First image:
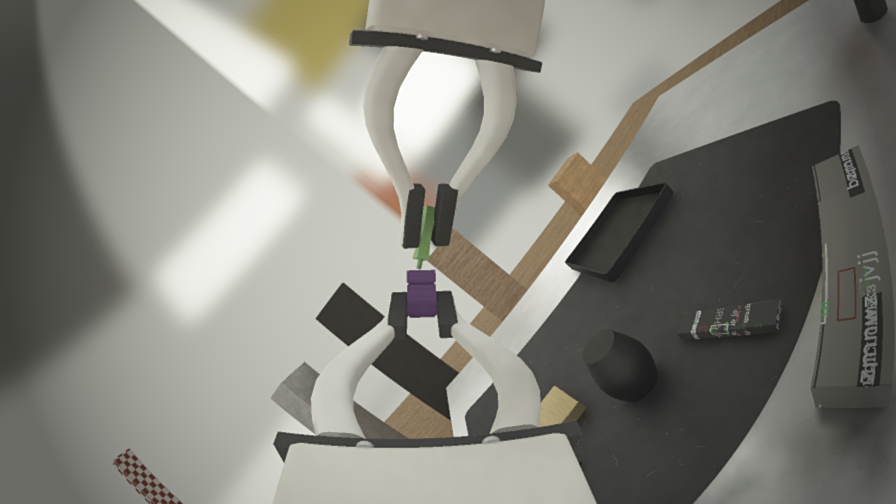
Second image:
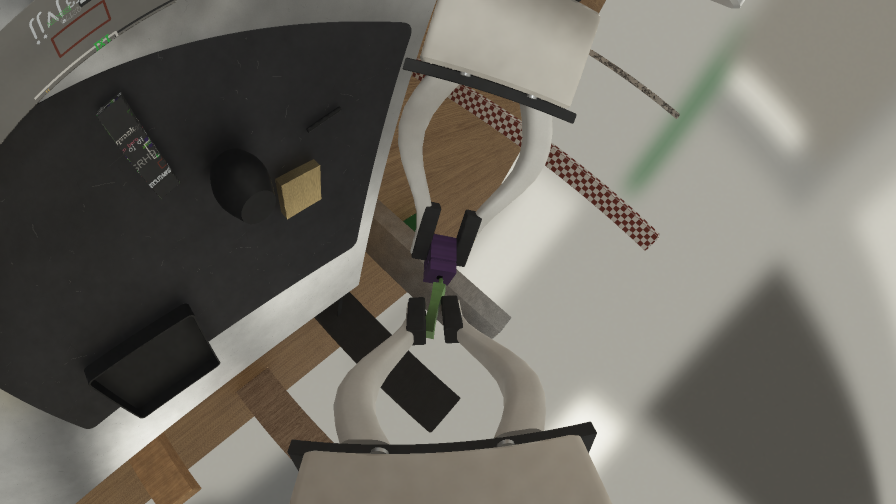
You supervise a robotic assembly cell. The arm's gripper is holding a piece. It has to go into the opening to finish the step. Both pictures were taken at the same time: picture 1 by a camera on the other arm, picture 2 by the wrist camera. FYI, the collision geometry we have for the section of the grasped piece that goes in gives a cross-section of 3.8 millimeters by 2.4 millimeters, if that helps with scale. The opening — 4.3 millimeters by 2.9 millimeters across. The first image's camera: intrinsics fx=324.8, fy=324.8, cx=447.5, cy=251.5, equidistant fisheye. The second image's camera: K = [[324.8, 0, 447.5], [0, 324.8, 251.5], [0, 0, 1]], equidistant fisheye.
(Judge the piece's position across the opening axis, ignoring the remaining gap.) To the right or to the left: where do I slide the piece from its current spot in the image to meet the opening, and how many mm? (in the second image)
To the left, 1.2 mm
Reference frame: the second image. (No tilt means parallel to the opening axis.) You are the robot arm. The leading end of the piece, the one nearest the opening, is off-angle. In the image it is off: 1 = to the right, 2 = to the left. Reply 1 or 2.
1
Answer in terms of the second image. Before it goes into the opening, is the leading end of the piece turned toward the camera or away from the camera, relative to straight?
away
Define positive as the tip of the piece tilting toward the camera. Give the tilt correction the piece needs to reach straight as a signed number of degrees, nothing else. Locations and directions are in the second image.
3
